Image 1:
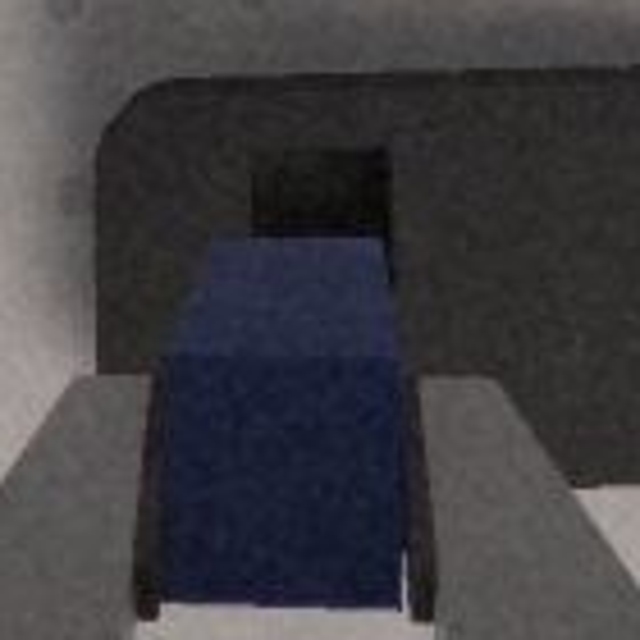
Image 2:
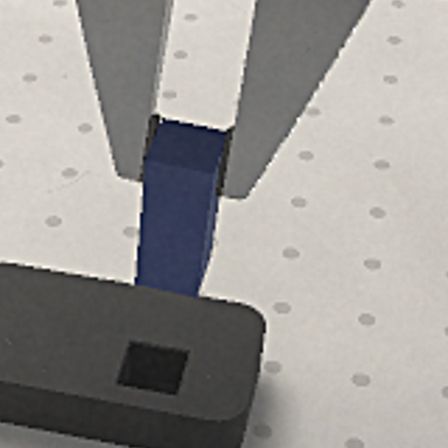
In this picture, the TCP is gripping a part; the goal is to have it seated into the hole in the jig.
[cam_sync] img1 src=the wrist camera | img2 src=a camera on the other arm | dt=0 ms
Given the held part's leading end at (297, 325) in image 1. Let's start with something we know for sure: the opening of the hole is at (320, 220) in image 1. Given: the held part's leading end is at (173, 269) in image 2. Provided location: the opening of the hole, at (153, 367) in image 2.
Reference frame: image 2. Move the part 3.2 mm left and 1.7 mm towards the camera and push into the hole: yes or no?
No. Tilt the part's tail end 2 degrees away from the camera, pivoting on its tip. Then make that move, and push it straight in.

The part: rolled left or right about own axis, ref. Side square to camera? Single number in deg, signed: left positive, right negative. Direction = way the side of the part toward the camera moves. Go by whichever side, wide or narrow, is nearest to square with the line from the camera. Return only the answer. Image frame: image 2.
+9
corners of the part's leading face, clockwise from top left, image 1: (213, 236), (382, 238), (383, 416), (212, 412)
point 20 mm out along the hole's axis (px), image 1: (326, 266)
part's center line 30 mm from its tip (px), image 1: (284, 444)
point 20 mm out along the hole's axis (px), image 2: (157, 308)
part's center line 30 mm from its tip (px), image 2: (185, 169)
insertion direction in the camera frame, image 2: [0.00, 0.66, 0.75]
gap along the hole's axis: 31.2 mm
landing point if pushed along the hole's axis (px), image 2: (166, 363)
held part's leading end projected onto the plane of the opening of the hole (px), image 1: (294, 241)
